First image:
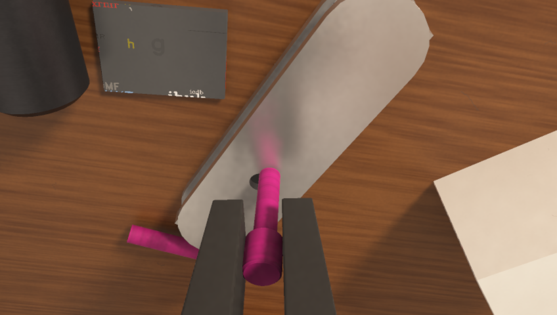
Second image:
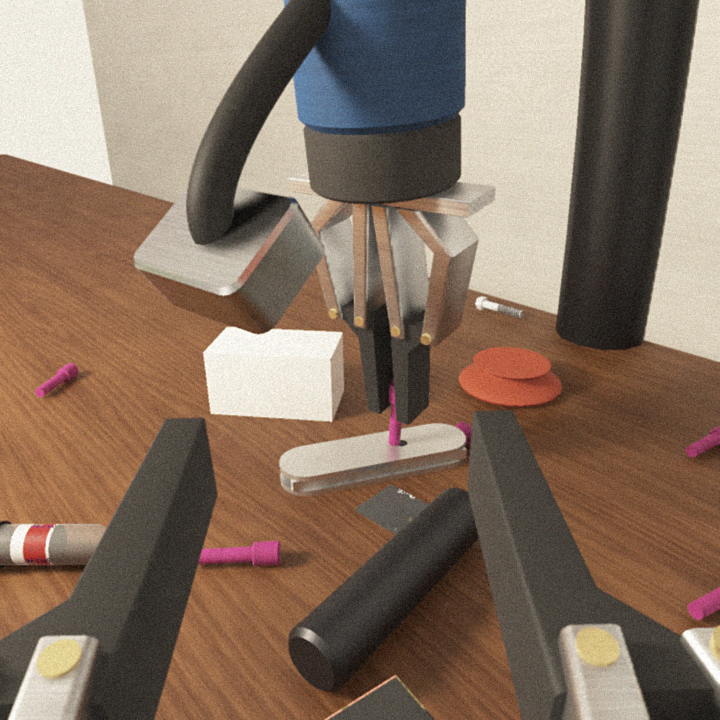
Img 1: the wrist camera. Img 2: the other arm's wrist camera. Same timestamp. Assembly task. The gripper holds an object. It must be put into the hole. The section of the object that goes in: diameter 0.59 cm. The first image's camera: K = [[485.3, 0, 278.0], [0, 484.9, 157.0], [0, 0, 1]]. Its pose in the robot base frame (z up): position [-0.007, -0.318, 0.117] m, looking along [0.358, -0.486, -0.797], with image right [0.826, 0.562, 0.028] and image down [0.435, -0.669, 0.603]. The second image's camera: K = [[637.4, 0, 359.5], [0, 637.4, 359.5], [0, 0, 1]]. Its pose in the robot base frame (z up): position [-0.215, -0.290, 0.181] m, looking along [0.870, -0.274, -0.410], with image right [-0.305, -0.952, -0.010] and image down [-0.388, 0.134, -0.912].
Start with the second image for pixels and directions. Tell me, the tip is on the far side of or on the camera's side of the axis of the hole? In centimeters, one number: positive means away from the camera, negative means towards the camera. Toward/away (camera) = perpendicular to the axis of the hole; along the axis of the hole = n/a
-0.1

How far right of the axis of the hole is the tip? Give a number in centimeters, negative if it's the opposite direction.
-0.4

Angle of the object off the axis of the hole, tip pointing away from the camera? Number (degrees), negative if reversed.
1
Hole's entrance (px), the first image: [260, 182]
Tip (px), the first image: [269, 175]
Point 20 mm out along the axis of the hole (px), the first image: [260, 233]
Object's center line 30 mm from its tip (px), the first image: [262, 259]
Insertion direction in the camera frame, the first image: [-0.03, -0.60, 0.80]
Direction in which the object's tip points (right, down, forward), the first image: [0.04, -0.62, 0.79]
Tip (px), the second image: [394, 442]
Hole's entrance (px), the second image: [401, 443]
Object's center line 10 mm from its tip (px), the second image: [395, 425]
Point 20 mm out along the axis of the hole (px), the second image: [402, 407]
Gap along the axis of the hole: 0.0 cm
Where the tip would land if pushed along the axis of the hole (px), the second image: [394, 443]
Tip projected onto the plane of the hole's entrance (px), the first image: [269, 174]
